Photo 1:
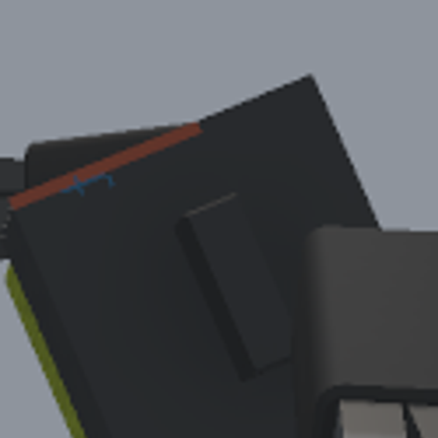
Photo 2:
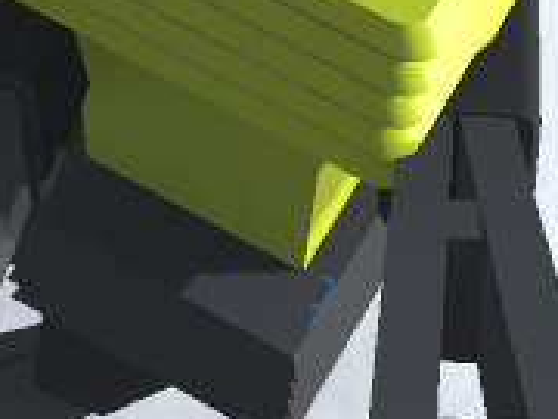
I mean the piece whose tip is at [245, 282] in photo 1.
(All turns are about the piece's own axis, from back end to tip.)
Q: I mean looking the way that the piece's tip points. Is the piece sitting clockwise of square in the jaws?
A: yes
